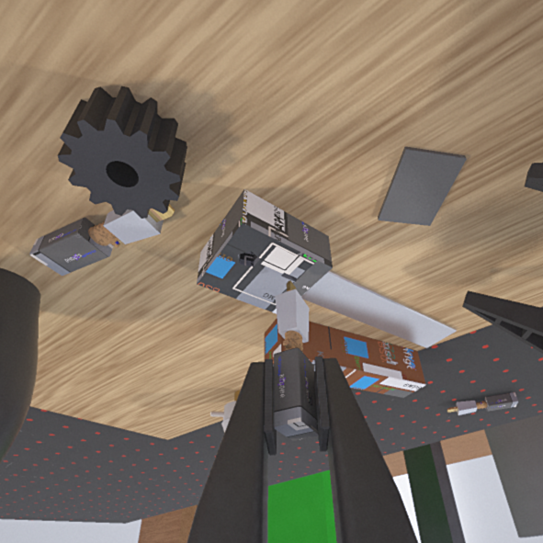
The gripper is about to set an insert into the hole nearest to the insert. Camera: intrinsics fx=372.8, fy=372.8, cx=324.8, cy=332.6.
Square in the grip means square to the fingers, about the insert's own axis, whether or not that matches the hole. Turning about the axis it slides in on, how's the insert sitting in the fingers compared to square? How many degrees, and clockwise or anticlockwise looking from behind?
24 degrees anticlockwise

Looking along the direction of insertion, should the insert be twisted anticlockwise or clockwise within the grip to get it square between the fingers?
clockwise

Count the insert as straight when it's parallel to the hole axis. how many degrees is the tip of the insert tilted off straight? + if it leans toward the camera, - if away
-2°

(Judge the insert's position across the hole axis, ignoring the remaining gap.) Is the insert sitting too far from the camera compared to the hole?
No

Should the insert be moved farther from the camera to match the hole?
Yes

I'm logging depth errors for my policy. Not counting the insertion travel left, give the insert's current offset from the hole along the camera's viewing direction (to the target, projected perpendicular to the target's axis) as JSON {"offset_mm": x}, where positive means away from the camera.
{"offset_mm": -4}

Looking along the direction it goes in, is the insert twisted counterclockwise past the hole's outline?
No.

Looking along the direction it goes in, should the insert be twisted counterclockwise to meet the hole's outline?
Yes.

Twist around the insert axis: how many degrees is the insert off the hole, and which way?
30°, clockwise

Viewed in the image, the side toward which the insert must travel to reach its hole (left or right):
Left

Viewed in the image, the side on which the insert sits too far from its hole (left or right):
Right
